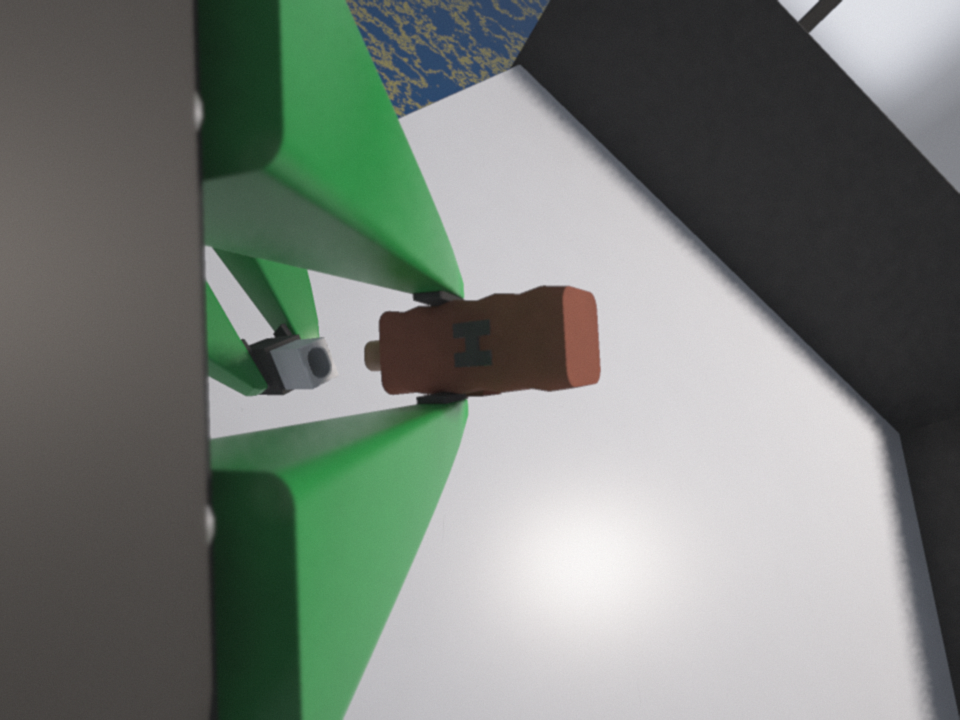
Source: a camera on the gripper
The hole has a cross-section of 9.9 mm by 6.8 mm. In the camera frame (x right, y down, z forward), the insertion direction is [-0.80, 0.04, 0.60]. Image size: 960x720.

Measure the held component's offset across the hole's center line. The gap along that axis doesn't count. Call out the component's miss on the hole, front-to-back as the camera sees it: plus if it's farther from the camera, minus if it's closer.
+9 mm
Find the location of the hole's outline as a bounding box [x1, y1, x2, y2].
[308, 347, 330, 378]
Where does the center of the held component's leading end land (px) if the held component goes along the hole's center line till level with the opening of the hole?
(343, 357)
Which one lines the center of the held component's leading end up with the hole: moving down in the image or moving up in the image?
Down
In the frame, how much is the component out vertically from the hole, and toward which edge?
1 mm, toward the top edge
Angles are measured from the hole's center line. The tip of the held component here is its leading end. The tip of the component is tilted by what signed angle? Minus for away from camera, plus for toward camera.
+3°
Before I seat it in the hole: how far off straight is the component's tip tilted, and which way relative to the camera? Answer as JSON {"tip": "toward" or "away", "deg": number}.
{"tip": "toward", "deg": 3}
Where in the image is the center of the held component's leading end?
(371, 356)
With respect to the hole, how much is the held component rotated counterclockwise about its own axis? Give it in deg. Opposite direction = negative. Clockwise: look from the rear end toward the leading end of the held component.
-22
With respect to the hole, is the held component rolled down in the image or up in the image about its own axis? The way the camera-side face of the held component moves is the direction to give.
Up
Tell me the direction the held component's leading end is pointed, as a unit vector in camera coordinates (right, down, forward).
[-0.82, 0.06, 0.57]
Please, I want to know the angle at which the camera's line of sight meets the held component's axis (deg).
42°
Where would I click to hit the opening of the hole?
(319, 362)
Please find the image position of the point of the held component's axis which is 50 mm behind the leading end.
(511, 343)
